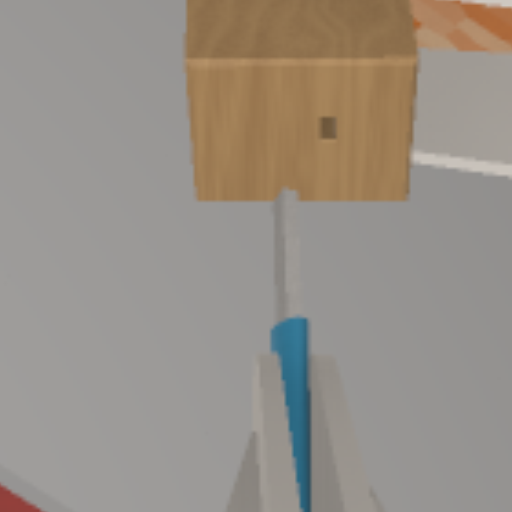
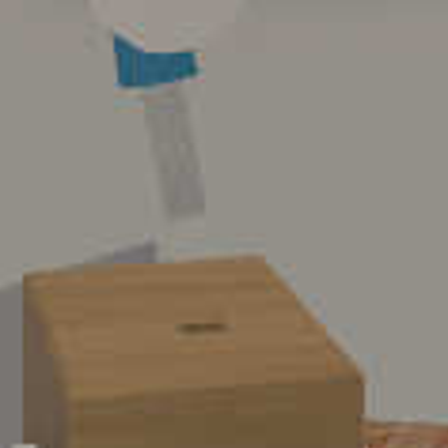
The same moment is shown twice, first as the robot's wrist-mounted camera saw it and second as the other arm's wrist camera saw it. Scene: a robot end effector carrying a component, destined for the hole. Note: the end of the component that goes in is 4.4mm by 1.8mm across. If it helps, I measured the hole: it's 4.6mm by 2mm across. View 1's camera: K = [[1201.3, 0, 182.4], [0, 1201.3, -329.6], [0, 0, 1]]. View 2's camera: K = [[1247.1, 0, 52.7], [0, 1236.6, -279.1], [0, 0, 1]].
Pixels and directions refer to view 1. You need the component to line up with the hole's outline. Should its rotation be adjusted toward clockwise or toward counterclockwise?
It should be adjusted toward counterclockwise.
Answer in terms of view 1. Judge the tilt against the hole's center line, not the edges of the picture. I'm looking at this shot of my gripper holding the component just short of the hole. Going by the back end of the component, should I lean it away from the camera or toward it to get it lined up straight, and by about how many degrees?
Toward the camera, 11°
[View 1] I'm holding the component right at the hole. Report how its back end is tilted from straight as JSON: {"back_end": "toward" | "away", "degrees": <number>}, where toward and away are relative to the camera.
{"back_end": "away", "degrees": 11}
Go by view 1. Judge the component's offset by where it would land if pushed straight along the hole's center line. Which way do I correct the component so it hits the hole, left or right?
right
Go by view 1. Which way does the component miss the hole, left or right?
left
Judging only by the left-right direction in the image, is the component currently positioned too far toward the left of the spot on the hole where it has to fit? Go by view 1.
Yes
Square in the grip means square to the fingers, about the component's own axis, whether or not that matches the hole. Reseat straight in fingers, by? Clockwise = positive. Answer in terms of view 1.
-12°
